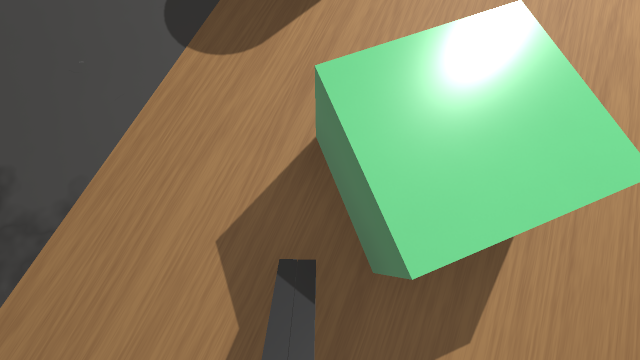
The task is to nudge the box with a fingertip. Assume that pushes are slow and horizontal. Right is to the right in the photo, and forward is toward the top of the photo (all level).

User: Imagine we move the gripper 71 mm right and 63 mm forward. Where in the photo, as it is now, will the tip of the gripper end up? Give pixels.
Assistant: (422, 160)

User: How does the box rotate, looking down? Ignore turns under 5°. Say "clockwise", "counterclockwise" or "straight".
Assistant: straight

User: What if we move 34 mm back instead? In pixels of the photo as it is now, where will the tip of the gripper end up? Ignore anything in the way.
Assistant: (296, 349)

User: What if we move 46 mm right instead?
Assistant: (387, 274)
